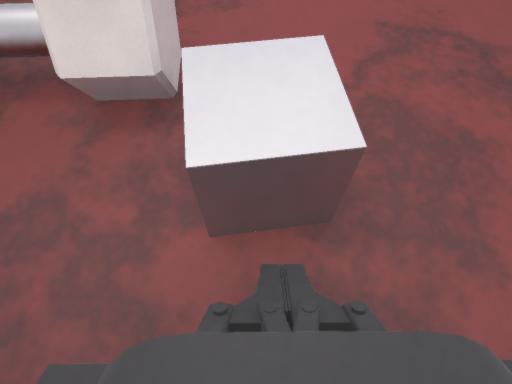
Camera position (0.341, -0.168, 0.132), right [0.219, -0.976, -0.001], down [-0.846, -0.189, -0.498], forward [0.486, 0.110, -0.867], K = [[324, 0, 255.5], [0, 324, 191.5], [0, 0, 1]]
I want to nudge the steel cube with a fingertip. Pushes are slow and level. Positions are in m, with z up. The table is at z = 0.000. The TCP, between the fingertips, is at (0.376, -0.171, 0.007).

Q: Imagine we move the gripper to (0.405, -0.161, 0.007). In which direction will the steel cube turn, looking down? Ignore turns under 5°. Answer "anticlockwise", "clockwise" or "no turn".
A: no turn

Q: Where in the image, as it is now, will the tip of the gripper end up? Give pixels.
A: (272, 206)
